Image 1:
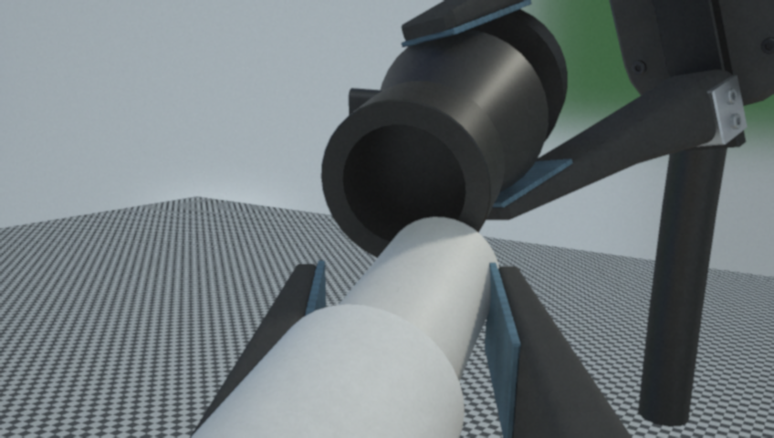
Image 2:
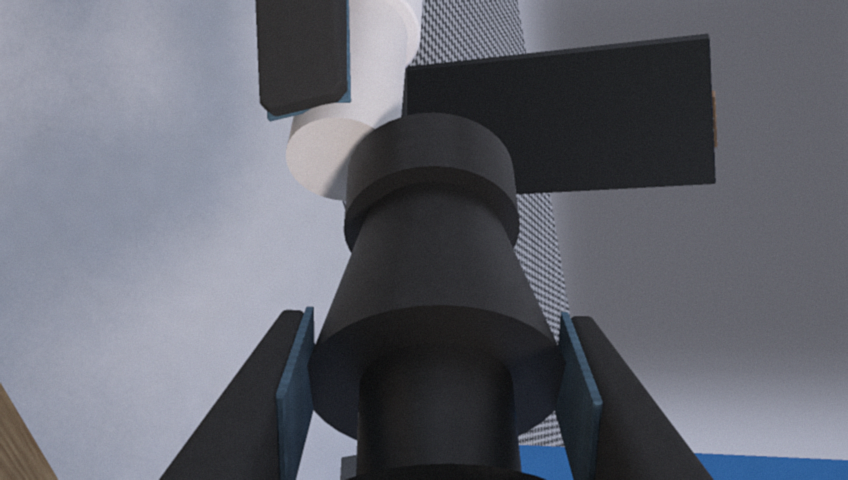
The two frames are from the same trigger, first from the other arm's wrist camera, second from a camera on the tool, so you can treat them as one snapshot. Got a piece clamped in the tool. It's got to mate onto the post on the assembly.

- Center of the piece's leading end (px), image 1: (402, 186)
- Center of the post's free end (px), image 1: (441, 272)
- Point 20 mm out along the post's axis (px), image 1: (465, 234)
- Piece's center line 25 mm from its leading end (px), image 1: (436, 146)
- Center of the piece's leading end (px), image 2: (430, 177)
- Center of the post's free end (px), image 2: (341, 161)
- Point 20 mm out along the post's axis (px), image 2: (330, 237)
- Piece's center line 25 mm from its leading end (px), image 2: (432, 275)
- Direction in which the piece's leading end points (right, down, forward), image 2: [-0.01, -0.73, 0.68]
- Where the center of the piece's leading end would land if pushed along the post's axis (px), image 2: (430, 174)
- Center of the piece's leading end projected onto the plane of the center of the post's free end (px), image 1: (401, 188)

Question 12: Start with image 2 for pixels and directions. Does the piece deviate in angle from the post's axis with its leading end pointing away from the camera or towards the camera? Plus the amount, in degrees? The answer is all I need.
1° away

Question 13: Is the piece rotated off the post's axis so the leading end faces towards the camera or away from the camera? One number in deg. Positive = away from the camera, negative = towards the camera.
+1

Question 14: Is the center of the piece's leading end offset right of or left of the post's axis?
Right

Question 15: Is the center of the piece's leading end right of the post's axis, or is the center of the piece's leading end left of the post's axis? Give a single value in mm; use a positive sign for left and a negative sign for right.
-17.3

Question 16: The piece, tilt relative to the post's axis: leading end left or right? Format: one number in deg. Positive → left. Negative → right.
+3

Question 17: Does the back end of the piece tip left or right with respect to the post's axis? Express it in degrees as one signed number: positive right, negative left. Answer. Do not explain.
+3

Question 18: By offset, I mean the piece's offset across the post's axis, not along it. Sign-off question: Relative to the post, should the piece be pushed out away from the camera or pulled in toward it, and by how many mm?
In toward the camera, 1.1 mm

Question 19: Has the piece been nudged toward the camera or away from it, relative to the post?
Away from it
